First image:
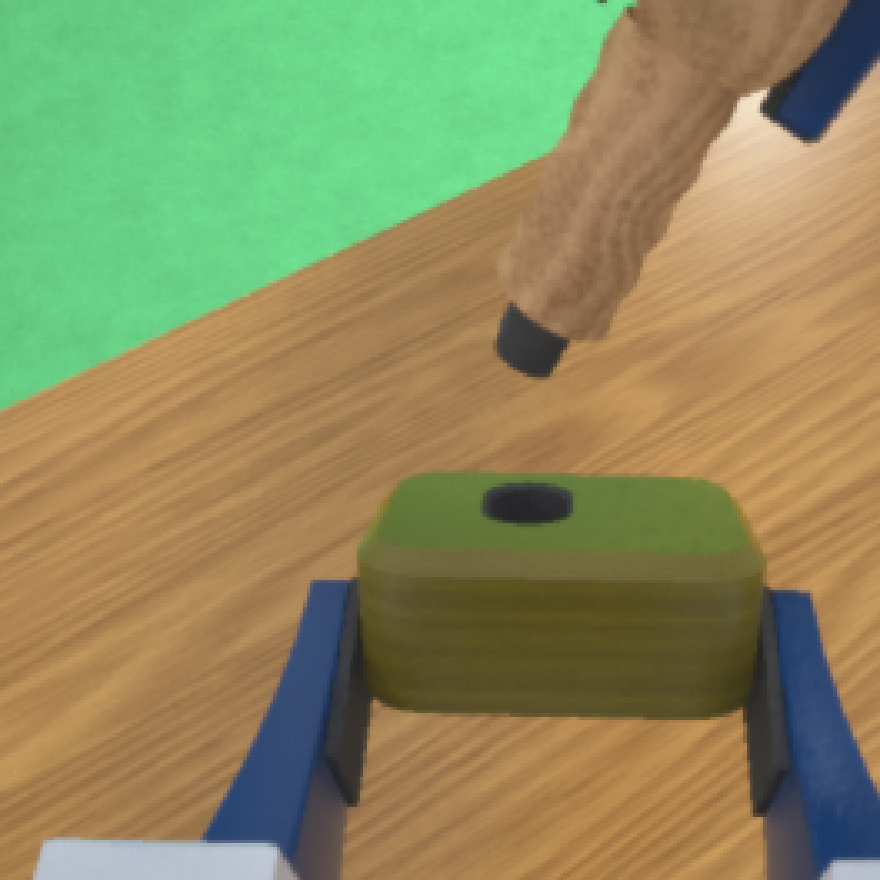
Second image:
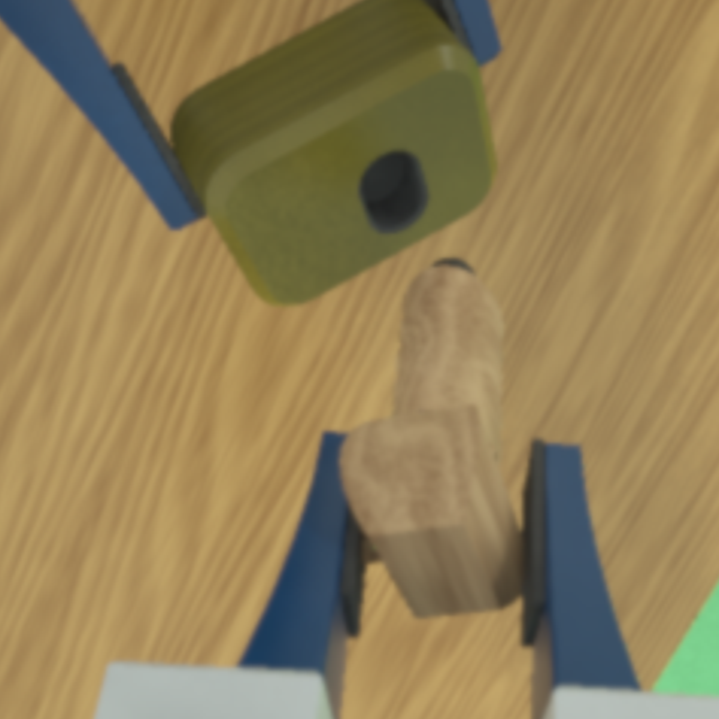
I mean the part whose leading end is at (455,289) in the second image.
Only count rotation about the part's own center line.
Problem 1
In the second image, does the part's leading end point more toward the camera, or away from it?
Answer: Away
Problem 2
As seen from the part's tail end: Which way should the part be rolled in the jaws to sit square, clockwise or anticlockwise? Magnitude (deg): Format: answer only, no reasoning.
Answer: Clockwise, 17°
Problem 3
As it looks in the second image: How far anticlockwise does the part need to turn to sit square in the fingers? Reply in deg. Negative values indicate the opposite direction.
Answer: -17
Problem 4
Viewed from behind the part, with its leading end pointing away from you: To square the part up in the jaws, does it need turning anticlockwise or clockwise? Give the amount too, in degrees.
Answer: Clockwise, 17°
